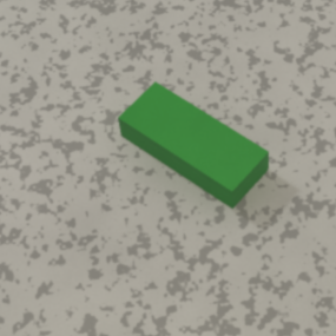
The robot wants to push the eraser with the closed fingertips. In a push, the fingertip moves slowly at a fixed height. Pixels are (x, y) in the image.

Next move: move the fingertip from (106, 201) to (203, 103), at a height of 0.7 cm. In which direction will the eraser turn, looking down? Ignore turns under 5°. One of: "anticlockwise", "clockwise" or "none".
clockwise
